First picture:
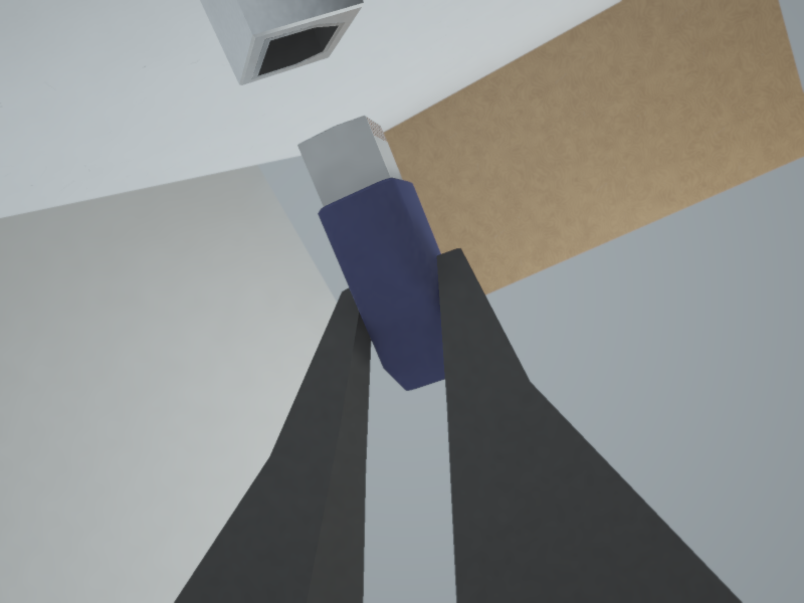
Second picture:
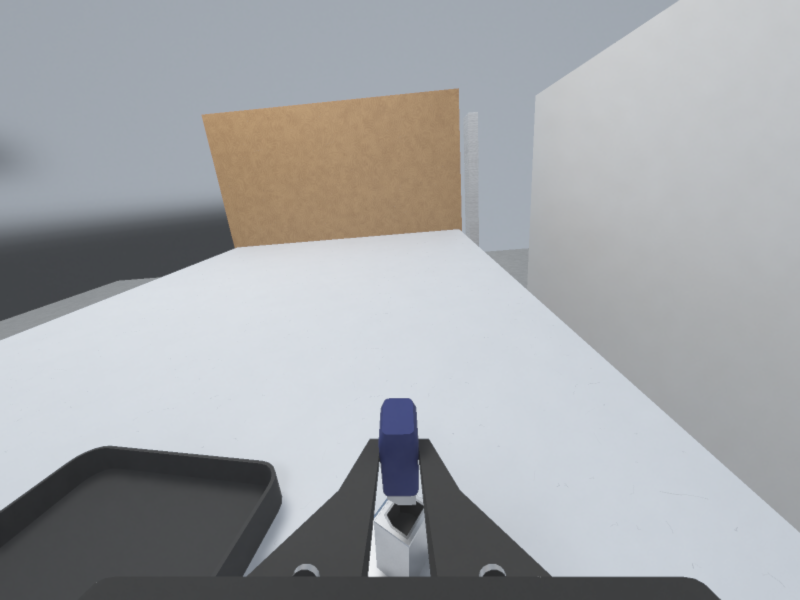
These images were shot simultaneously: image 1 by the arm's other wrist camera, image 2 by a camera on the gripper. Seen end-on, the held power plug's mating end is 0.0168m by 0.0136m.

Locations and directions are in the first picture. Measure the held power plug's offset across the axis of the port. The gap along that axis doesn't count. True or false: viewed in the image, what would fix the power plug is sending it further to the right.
False

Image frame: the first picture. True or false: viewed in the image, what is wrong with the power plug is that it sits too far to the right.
True

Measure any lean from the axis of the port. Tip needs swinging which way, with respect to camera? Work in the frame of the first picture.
Toward the camera.
